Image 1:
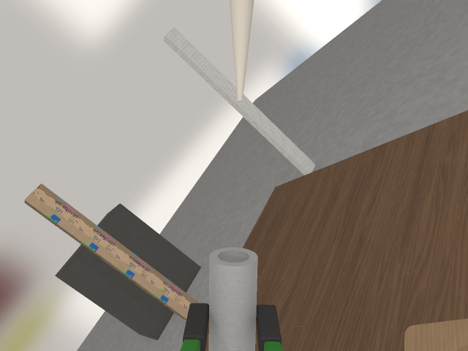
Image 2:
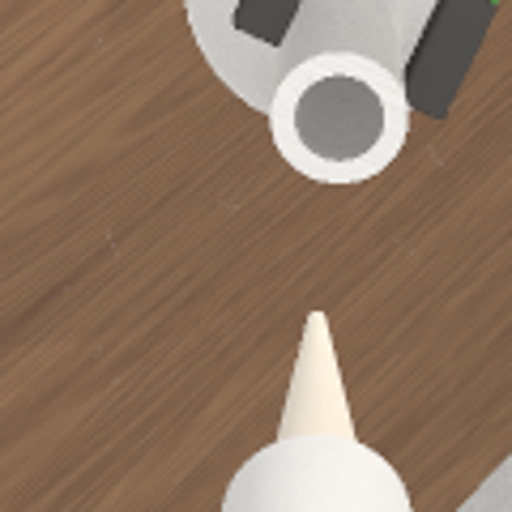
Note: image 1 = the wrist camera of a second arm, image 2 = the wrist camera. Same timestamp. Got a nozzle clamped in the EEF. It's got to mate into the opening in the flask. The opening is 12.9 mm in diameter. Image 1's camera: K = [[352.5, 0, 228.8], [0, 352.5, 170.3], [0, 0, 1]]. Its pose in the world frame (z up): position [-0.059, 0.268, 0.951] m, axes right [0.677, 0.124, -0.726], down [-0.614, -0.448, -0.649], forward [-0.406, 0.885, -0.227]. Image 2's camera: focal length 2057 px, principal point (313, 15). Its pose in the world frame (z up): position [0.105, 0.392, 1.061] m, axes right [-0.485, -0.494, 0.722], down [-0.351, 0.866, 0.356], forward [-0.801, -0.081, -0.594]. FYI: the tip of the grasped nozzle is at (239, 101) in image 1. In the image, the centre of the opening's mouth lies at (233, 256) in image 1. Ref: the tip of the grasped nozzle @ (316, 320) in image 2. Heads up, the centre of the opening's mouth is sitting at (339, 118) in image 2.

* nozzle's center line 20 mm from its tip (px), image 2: (316, 398)
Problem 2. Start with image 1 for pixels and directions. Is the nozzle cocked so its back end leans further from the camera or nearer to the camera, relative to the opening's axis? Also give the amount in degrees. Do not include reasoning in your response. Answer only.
0°
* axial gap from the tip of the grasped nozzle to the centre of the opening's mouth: 62.2 mm
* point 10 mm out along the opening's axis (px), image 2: (340, 141)
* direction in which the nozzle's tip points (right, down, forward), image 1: [-0.01, 0.99, 0.15]
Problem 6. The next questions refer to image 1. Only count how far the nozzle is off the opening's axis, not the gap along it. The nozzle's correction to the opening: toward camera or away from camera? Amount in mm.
Toward camera, 4.6 mm.
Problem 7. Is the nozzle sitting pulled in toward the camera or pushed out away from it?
Pushed out away from the camera, 4.6 mm.
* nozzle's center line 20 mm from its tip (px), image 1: (240, 48)
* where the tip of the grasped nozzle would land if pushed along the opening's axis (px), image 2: (316, 142)
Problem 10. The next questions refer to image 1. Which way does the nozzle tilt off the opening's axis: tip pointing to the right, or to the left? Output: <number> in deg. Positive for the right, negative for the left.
0
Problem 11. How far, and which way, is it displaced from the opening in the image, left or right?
1.4 mm right
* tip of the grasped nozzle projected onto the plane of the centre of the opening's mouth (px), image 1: (237, 251)
